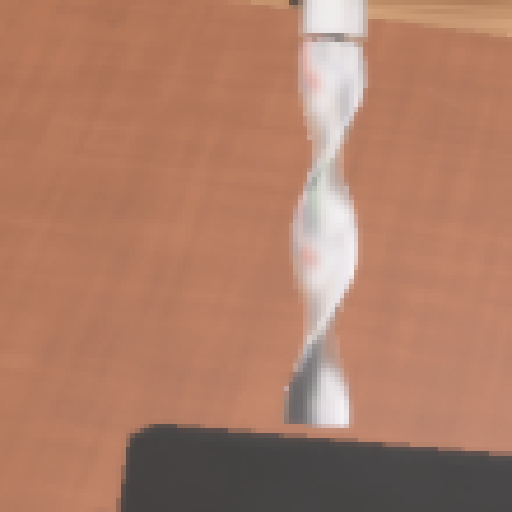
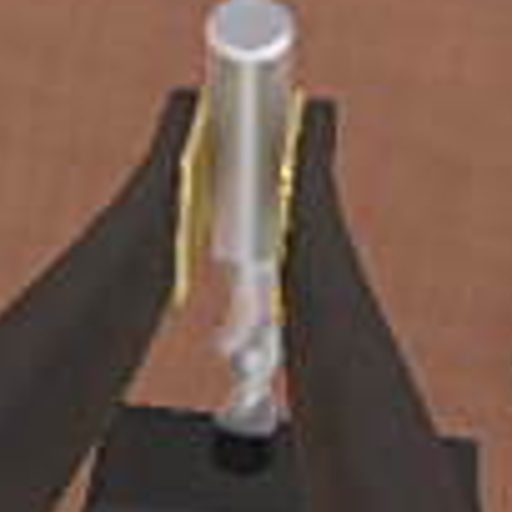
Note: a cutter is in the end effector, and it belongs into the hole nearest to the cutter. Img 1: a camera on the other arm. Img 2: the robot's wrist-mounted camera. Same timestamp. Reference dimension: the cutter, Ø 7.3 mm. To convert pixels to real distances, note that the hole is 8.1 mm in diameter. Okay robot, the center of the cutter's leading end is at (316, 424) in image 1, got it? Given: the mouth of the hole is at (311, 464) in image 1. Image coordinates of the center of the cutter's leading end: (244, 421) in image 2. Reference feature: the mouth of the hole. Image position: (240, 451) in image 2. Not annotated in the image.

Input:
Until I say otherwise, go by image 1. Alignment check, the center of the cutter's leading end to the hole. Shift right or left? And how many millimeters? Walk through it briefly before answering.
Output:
Leading end at (316, 424), hole at (311, 464)
Gap along the axis ≈ 4.6 mm
Pushed straight in, it lands at (311, 465)
Its miss has a component of 0.4 px right
Scale that way ≈ 9.55 px/mm
Offset = 0.4 / 9.55 = 0.0 mm
=> 0.0 mm
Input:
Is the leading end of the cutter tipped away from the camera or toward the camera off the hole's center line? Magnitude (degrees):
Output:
20 degrees away
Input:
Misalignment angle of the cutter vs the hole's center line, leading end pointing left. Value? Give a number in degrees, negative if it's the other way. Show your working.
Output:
Leading end at (316, 424)
30 mm back along its center line: (328, 140)
If it were straight, that would be at (344, 166)
The difference has a component of 17.7 px left
At about 9.25 px/mm, that's 17.7 / 9.25 = 1.9 mm
Its back end leans asin(1.9 / 30) = 4° that way, so its leading end points right
=> -4
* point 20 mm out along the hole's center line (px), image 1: (331, 286)
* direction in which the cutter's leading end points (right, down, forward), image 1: [-0.04, 0.99, 0.10]
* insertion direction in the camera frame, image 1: [-0.12, 0.96, -0.25]
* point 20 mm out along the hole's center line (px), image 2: (254, 323)
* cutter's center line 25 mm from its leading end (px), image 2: (246, 314)
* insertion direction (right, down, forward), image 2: [-0.04, 0.86, 0.50]
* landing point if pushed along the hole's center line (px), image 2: (241, 449)
